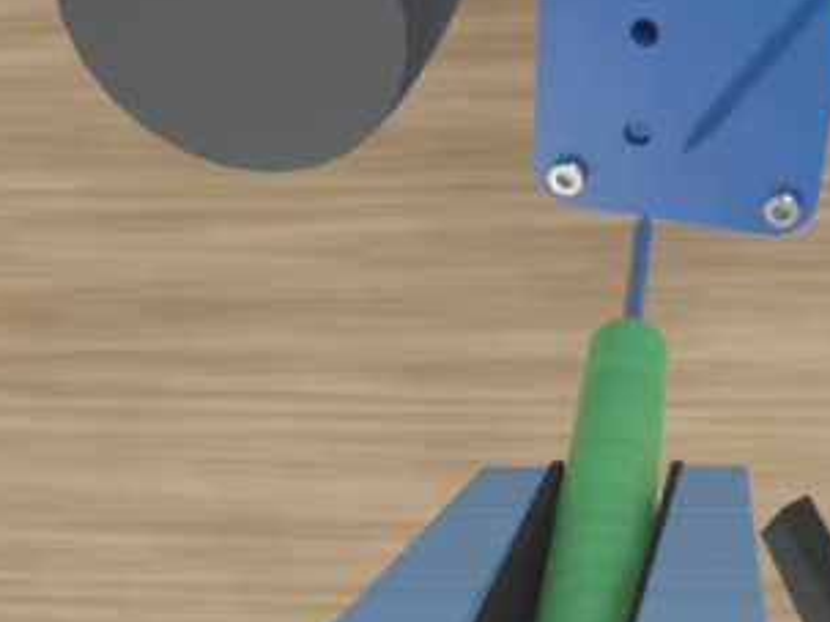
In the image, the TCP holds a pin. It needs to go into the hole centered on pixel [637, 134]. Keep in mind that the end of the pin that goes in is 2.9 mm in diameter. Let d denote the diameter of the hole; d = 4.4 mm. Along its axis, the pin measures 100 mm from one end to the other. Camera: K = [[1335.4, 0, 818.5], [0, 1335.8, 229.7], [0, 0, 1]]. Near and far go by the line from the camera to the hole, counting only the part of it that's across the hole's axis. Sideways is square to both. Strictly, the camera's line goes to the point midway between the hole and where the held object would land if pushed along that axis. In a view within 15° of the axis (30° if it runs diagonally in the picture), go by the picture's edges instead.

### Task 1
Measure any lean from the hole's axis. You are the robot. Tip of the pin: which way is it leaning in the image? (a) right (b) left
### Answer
b
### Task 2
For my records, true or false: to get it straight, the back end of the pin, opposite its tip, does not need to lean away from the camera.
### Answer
False
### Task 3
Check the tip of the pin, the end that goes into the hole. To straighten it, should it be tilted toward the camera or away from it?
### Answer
Toward the camera
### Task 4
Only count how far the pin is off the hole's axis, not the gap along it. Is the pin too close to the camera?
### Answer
No.
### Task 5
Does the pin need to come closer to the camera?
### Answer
Yes.
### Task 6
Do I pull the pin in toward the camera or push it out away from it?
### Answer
Pull it in toward the camera, 8.0 mm.
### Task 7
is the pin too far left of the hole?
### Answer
no
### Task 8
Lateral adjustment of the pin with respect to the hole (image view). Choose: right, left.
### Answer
Left
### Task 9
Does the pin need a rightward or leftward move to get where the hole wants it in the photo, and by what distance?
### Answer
Leftward, 5.4 mm
